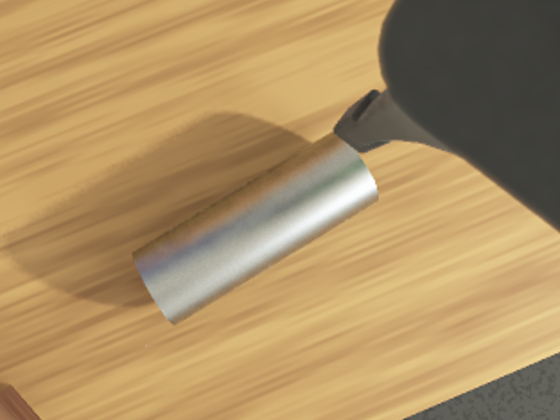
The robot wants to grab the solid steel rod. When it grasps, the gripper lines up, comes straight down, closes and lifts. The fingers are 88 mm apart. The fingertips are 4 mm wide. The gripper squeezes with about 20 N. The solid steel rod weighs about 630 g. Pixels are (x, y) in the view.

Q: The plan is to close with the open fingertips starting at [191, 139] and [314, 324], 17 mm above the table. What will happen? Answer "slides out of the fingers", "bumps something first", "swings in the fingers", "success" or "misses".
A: success
